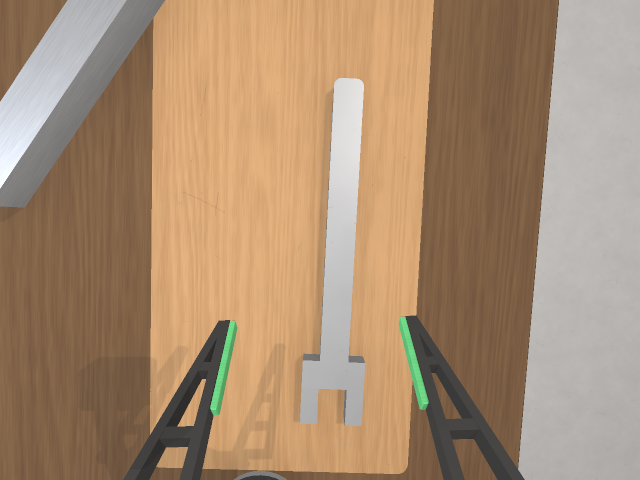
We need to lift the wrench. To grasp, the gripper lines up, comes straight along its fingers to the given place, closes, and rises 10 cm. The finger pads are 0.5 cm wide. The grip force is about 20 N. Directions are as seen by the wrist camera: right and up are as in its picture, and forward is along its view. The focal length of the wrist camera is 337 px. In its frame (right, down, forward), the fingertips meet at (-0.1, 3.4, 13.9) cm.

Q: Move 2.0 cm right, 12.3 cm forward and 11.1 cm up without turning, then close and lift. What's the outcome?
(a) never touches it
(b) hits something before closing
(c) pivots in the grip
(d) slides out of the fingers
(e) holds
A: c

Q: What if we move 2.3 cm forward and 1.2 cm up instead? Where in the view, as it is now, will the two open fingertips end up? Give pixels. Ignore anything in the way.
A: (248, 286) and (387, 283)

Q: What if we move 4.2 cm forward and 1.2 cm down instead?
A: (256, 327) and (380, 324)

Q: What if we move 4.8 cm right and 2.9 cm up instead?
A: (352, 253) and (513, 250)
